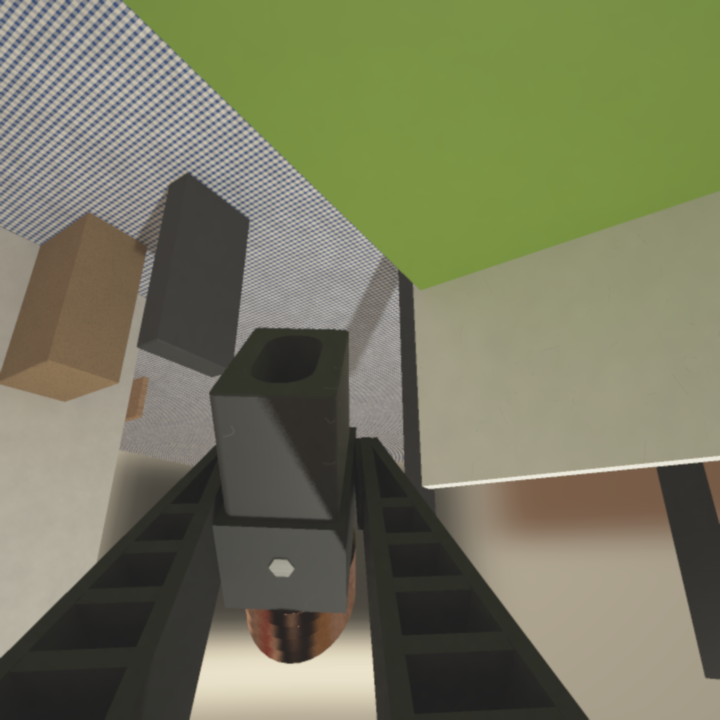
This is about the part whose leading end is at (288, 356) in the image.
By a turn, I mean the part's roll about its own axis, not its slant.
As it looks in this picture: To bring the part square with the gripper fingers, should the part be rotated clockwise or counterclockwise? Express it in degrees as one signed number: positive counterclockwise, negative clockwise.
6
